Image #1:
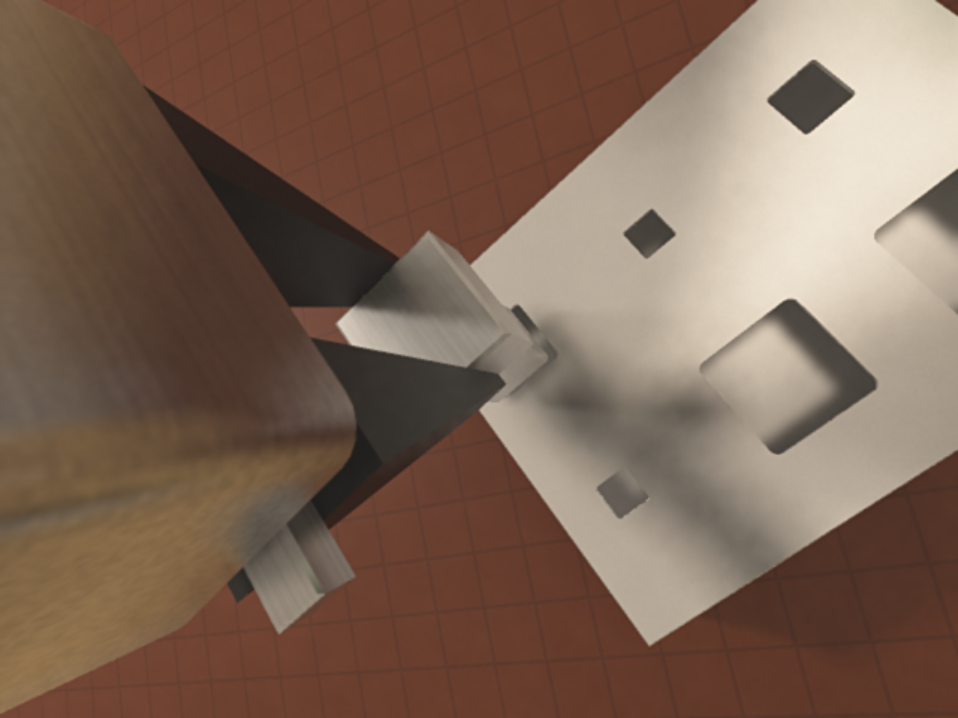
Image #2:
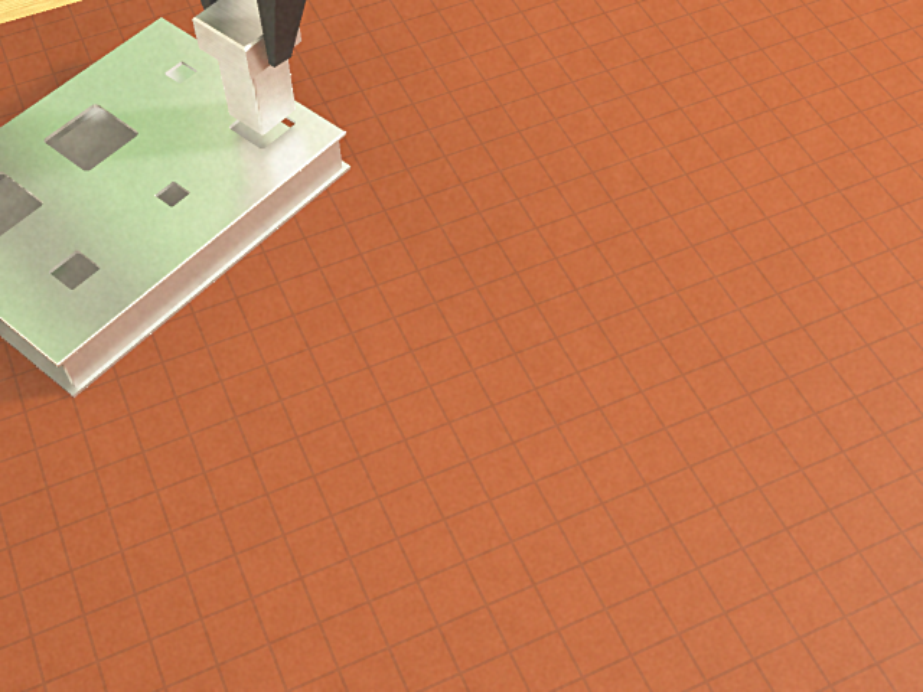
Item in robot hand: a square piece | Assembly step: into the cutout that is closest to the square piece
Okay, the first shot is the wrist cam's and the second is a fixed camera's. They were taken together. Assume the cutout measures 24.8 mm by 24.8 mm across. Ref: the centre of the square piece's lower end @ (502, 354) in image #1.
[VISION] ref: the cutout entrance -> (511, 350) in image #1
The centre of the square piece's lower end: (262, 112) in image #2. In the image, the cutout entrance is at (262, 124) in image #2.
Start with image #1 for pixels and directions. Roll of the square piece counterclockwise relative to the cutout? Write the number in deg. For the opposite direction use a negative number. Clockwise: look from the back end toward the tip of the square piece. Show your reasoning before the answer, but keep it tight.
Across its tip, its midline runs from (479, 375) to (526, 334)
Matched to the cutout, that would run from (479, 374) to (526, 334)
So it's rolled about 1° counterclockwise
=> 1
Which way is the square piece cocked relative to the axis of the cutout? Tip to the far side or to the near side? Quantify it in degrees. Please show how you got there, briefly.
Tip at (502, 354)
50 mm back along its center line: (438, 335)
If it were straight, that would be at (441, 337)
The difference has a component of 3.1 px to the far side
At about 3.47 px/mm, that's 3.1 / 3.47 = 0.9 mm
Its back end leans asin(0.9 / 50) = 1° that way, so its tip points to the near side
=> Near side, 1°
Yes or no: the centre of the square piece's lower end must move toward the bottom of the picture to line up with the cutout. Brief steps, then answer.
Tip at (502, 354), cutout at (511, 350)
Gap along the axis ≈ 6.3 mm
Pushed straight in, it lands at (508, 356)
Its miss has a component of 6.4 px toward the bottom of the picture
Scale that way ≈ 2.8 px/mm
Offset = 6.4 / 2.8 = 2.3 mm
=> No
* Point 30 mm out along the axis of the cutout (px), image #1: (481, 341)
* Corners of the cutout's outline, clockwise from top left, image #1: (466, 346), (517, 302), (560, 355), (506, 399)
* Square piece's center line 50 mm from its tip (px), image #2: (248, 35)
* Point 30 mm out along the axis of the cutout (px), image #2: (253, 79)
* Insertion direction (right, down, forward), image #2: [0.02, 0.58, 0.82]
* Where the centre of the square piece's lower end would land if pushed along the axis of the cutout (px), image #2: (264, 121)
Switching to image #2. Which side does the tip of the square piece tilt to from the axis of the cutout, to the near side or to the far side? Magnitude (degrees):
Far side, 1°
